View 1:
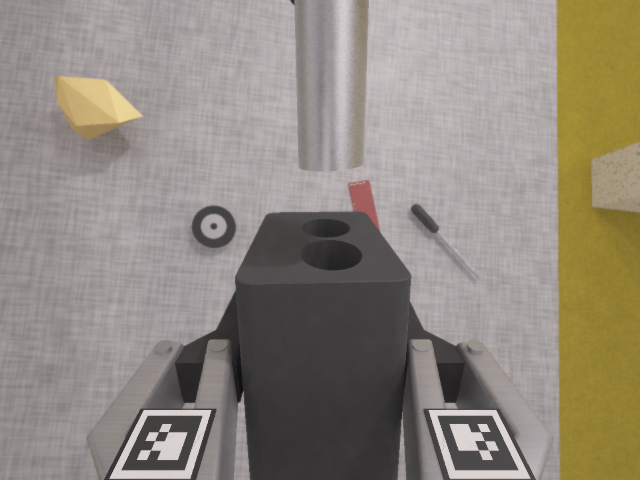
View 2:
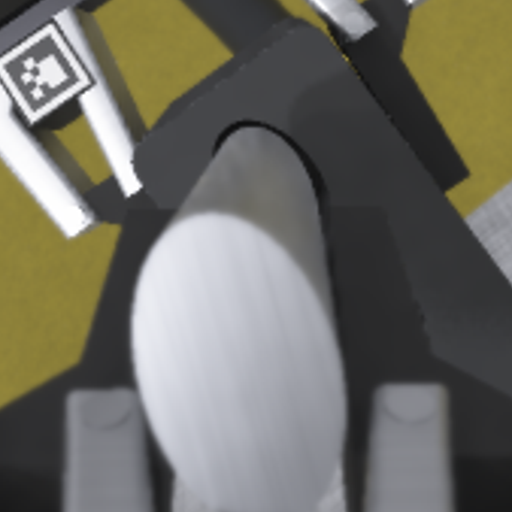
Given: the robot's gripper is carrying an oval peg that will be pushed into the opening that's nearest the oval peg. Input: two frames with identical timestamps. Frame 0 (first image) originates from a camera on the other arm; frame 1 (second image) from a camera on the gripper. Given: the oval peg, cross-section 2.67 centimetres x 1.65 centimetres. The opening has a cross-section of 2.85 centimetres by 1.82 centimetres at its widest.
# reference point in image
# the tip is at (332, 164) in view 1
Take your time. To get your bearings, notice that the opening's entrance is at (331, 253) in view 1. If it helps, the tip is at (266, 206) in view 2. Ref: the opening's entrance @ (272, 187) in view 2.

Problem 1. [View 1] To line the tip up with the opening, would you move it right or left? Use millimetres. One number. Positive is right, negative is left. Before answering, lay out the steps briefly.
Tip at (332, 164), opening at (331, 253)
Gap along the axis ≈ 26.1 mm
Pushed straight in, it lands at (331, 255)
Its miss has a component of 0.8 px right
Scale that way ≈ 3.41 px/mm
Offset = 0.8 / 3.41 = 0.2 mm
Answer: -0.2
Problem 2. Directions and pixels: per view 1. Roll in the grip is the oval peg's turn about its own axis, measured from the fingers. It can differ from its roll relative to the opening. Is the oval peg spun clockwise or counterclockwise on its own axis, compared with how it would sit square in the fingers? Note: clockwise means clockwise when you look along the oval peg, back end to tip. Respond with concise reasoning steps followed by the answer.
Across its tip, its midline runs from (304, 163) to (361, 165)
Square in the fingers, that would run from (307, 162) to (358, 166)
So it's rolled about 15° counterclockwise
Answer: Counterclockwise
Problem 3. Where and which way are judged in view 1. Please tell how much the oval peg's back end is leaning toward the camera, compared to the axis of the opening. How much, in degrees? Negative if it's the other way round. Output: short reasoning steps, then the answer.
If it were straight, the oval peg would be seen about 85° from end-on
It's seen about 82° from end-on
Its back end leans 85 - 82 = 3° toward the camera, so its tip points away from the camera
Answer: 3
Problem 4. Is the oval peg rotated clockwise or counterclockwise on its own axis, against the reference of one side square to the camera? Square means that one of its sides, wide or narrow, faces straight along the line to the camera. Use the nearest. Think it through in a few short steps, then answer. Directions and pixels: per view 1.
Across its tip, its midline runs from (304, 163) to (361, 165)
Square to the camera, that would run from (302, 164) to (362, 164)
So it's rolled about 17° clockwise
Answer: Clockwise
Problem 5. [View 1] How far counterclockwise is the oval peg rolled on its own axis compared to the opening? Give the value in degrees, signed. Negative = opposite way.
-21
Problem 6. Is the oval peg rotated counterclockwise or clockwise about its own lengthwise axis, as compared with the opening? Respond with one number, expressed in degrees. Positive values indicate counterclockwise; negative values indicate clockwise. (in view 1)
-21
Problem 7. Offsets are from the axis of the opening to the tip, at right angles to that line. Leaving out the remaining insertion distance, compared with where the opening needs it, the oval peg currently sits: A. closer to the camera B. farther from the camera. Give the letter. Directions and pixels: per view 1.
A
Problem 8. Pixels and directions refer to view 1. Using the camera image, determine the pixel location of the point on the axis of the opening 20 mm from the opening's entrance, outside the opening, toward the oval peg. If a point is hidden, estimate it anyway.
(331, 185)
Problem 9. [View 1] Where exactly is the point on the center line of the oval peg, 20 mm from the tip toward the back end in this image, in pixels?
(332, 84)
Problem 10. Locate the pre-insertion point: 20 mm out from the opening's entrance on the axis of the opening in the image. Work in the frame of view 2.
(273, 208)
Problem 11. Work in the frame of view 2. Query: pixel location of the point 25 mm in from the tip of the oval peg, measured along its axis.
(261, 232)
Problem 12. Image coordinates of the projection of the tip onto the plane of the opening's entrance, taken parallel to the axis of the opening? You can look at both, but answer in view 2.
(265, 179)
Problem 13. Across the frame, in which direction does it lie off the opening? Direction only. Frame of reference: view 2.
left
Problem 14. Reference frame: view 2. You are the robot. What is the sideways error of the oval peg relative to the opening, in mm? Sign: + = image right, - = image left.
-1.2 mm
